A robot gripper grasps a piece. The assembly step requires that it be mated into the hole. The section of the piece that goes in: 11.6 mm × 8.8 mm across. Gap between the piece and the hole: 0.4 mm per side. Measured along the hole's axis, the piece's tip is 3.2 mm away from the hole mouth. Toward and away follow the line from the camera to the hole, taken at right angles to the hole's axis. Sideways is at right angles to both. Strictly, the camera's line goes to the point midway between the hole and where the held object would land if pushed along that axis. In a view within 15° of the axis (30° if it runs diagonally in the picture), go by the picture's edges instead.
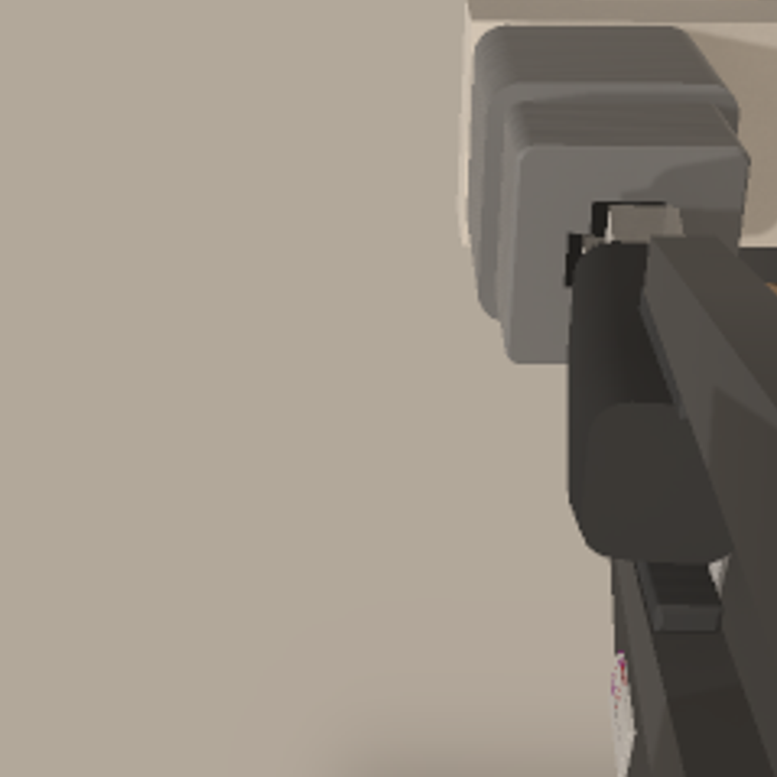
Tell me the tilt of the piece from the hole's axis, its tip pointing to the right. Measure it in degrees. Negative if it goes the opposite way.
+5.0

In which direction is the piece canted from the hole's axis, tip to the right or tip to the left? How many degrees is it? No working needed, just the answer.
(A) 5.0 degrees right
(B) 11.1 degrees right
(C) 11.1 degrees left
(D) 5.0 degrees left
A

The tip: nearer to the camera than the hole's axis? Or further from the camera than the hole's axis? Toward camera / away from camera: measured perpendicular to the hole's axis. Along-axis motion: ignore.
nearer

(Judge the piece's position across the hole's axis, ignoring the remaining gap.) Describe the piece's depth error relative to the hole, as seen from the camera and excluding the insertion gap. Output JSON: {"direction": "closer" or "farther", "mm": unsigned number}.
{"direction": "closer", "mm": 0.7}

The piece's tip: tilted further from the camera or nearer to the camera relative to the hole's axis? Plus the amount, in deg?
further, 3.1 degrees

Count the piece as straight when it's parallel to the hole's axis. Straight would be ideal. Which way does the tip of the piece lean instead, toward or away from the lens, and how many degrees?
Away from the lens, 3.1°

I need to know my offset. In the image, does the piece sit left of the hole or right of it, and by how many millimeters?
Right of it, 1.2 mm
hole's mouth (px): (624, 260)
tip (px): (638, 261)
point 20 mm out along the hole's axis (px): (654, 341)
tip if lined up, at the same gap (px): (628, 272)
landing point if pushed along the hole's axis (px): (633, 250)
